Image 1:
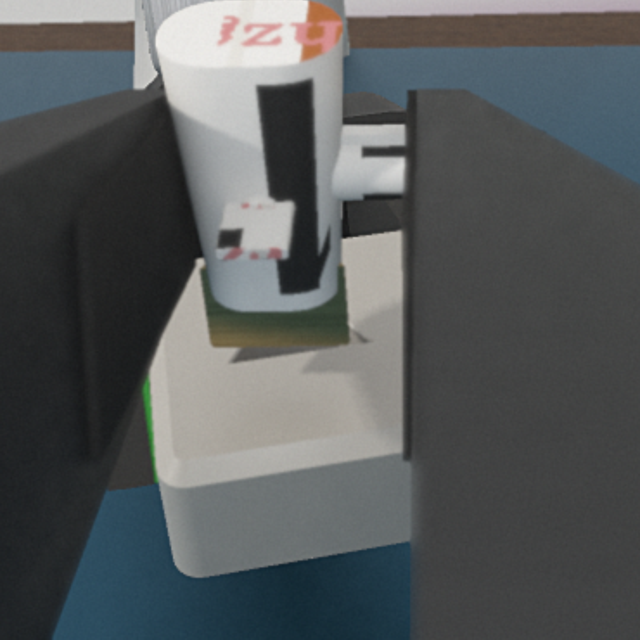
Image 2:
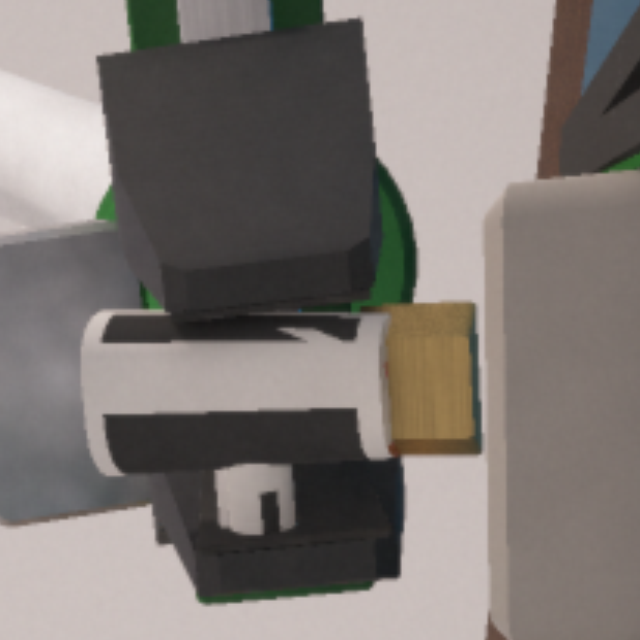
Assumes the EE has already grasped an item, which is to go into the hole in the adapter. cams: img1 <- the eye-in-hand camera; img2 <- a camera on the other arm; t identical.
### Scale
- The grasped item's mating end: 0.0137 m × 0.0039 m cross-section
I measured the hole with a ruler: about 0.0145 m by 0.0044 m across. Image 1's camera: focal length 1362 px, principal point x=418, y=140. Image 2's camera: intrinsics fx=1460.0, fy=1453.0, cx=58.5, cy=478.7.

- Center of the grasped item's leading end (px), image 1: x=282, y=333
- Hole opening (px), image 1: x=298, y=336
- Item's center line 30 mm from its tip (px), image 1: x=254, y=72
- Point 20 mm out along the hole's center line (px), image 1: x=287, y=191
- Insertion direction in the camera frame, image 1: [0.00, 0.78, 0.62]
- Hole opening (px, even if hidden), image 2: x=535, y=404
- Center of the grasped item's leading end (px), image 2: x=475, y=383
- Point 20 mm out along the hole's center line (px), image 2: x=299, y=411
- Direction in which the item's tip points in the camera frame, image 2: [0.89, 0.00, -0.45]
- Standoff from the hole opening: 0.62 cm
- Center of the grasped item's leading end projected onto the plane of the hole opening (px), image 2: x=551, y=380
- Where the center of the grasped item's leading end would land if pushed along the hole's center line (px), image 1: x=286, y=376
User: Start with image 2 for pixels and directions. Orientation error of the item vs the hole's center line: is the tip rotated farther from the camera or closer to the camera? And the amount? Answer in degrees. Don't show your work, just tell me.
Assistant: Farther, 5°
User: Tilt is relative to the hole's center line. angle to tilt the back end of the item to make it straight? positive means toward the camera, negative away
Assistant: -5°
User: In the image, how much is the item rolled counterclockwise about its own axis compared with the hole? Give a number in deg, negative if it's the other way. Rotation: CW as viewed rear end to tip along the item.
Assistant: -12
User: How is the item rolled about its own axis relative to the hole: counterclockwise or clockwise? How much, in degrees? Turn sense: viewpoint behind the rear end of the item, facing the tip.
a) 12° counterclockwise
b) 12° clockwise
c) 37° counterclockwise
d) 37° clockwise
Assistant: b
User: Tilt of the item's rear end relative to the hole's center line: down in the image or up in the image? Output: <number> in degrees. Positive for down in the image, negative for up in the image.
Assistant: -1
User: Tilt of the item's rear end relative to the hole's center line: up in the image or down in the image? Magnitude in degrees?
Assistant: Up, 1°
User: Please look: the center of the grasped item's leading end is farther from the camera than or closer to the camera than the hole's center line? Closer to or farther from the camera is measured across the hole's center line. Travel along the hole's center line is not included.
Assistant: Farther
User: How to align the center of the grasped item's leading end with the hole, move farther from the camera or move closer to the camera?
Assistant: Closer
